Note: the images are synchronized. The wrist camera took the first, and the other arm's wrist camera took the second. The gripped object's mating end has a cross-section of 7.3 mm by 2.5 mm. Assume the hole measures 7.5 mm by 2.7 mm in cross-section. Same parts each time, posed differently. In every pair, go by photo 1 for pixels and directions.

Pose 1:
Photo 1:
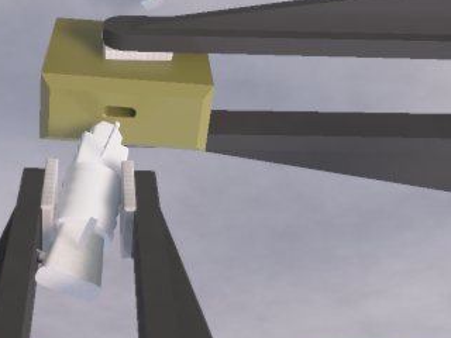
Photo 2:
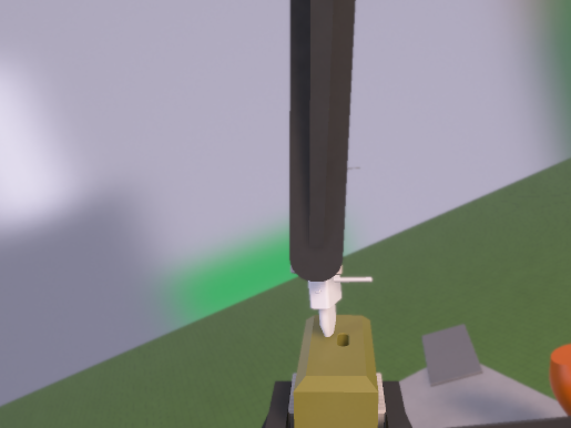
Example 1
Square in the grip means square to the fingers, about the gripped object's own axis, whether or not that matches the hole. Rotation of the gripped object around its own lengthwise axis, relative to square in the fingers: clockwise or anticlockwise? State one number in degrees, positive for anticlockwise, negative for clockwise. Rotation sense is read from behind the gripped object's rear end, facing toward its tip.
-18

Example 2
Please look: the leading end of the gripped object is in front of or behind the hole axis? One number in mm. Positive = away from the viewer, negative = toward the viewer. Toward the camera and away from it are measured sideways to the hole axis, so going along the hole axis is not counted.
3.5

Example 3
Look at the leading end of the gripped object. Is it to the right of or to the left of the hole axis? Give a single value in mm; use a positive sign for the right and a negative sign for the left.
-2.2
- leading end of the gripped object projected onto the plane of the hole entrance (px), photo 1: (108, 124)
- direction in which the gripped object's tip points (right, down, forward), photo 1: [0.14, -0.48, 0.87]
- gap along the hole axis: 0.3 mm

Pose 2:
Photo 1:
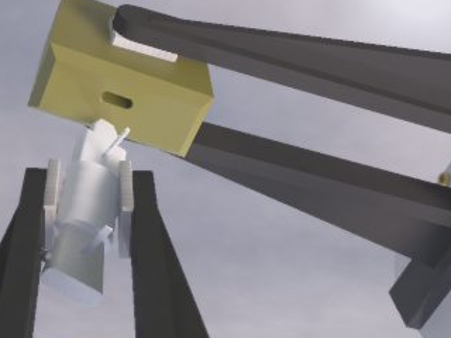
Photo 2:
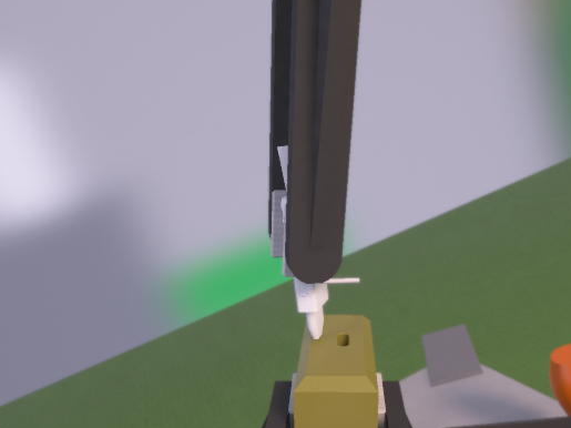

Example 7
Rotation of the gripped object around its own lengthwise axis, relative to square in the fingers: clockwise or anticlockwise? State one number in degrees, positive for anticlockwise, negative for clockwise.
-31

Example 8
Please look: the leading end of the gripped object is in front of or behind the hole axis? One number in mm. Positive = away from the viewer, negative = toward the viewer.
6.0

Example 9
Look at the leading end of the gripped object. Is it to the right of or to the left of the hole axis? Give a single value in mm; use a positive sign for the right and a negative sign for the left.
-2.0
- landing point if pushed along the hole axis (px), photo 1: (105, 122)
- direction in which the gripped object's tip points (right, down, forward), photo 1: [0.11, -0.50, 0.86]
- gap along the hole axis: 0.7 mm

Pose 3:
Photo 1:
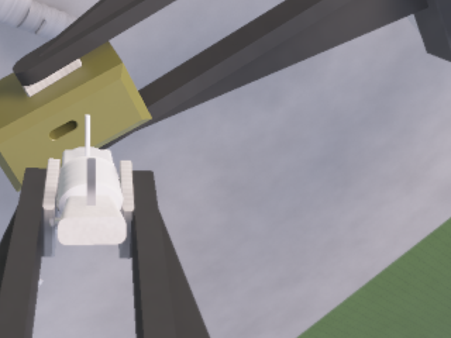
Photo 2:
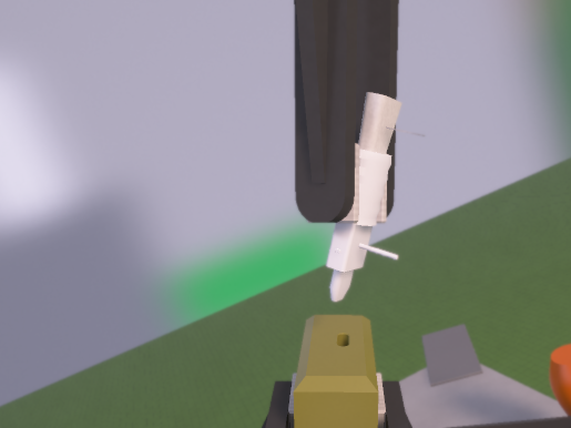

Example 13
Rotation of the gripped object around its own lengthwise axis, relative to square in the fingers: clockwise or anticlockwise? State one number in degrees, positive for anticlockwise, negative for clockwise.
2

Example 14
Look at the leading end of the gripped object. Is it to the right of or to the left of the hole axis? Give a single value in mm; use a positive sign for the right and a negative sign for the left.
3.6
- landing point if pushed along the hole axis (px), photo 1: (78, 128)
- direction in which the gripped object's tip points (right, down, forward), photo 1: [-0.07, -0.13, 0.99]
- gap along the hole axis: 11.7 mm

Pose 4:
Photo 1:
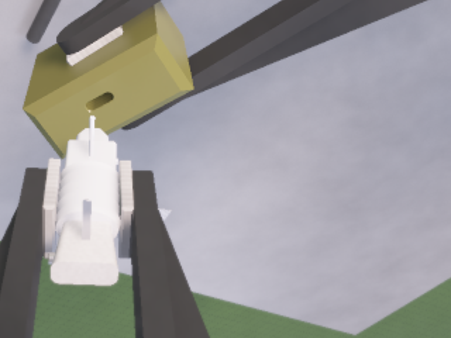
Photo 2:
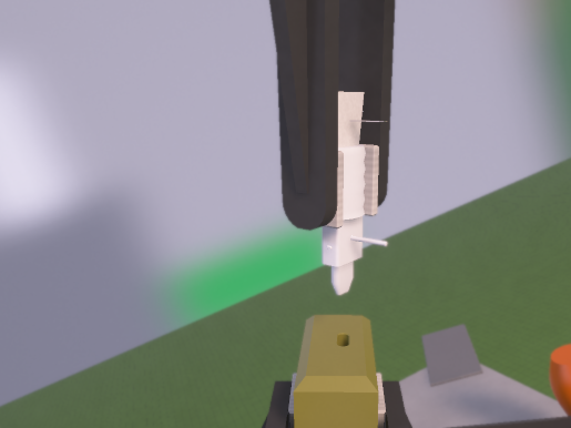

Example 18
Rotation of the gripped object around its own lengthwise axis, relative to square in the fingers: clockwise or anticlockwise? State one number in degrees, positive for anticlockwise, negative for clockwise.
0

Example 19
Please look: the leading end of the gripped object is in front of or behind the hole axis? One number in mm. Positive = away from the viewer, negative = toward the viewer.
1.1

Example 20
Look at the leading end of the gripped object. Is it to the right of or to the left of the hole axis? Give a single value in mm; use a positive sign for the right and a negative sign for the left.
-1.1
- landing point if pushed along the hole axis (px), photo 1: (94, 105)
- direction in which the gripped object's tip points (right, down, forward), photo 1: [0.00, -0.40, 0.92]
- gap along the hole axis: 11.7 mm
